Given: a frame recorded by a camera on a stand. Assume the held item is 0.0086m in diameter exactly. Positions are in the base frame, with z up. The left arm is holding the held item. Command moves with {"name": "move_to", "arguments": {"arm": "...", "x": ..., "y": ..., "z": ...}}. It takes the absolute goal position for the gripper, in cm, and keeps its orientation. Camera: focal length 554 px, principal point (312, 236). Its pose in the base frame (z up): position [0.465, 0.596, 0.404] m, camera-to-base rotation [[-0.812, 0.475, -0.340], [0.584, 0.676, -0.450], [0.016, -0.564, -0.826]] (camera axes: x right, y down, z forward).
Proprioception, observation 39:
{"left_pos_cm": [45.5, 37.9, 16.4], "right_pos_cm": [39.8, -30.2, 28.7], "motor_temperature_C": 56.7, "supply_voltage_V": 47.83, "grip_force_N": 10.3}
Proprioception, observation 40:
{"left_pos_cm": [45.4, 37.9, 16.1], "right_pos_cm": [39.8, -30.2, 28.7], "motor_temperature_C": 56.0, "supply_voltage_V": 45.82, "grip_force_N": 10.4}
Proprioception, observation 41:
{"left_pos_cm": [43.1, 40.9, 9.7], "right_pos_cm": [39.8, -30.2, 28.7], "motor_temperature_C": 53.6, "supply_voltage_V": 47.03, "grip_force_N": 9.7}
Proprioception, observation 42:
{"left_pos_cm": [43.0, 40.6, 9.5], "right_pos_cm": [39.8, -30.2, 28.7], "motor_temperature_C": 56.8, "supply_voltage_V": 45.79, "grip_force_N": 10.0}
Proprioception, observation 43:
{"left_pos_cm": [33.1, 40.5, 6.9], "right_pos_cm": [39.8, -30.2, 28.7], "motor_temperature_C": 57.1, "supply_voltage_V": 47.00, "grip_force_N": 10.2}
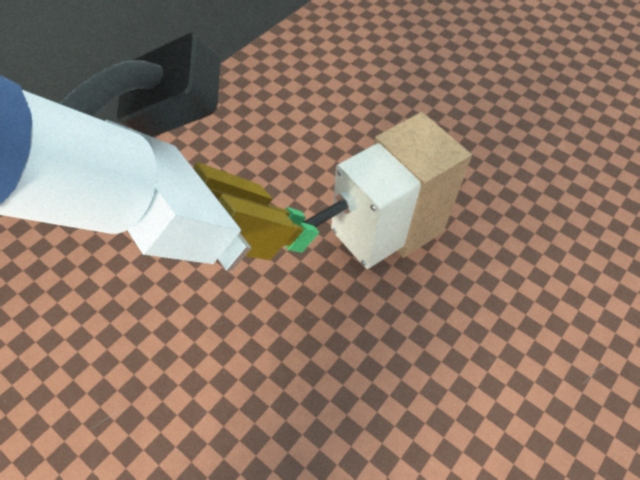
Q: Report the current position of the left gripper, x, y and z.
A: [33.1, 40.5, 6.9]

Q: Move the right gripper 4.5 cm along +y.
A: {"name": "move_to", "arguments": {"arm": "right", "x": 39.8, "y": -25.7, "z": 28.7}}

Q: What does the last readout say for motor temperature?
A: 57.1 C
